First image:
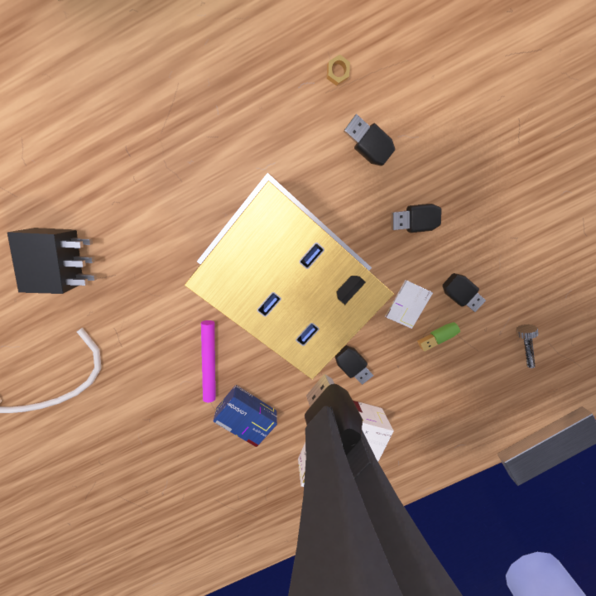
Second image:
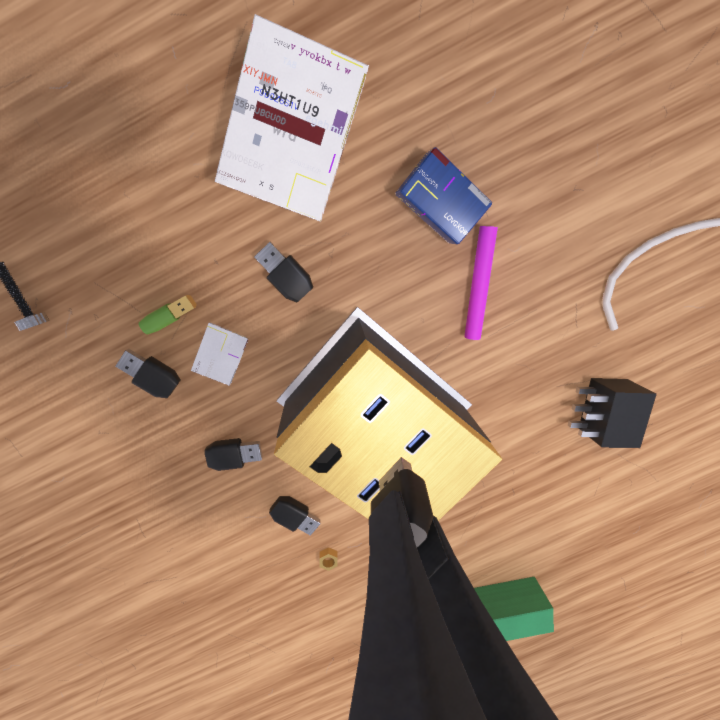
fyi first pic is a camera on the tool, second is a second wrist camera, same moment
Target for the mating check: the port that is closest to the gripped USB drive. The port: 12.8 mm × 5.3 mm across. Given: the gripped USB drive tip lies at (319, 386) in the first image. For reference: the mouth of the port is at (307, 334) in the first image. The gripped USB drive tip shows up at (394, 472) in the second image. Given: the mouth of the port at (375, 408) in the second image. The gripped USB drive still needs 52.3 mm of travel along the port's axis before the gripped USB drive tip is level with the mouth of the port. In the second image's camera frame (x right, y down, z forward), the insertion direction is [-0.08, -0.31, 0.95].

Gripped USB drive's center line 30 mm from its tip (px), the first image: (339, 438)
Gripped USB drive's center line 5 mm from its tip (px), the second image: (395, 480)
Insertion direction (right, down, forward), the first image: [-0.08, -0.30, 0.95]
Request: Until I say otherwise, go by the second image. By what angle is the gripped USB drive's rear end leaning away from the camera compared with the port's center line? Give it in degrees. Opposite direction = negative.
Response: -2
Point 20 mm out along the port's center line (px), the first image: (311, 350)
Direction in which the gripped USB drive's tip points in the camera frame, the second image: [0.01, -0.30, 0.96]
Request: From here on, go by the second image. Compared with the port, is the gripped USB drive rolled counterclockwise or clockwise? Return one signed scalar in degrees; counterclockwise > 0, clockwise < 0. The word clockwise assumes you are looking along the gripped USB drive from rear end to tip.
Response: +3
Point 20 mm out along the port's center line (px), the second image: (380, 428)
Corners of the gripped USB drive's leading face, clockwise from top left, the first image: (324, 373), (332, 378), (314, 400), (305, 395)
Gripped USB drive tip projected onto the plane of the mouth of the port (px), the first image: (305, 335)
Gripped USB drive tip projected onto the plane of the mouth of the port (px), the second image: (377, 407)
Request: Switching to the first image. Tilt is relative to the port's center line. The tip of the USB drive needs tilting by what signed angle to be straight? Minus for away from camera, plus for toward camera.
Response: -2°
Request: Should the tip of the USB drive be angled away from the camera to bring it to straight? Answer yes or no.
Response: yes
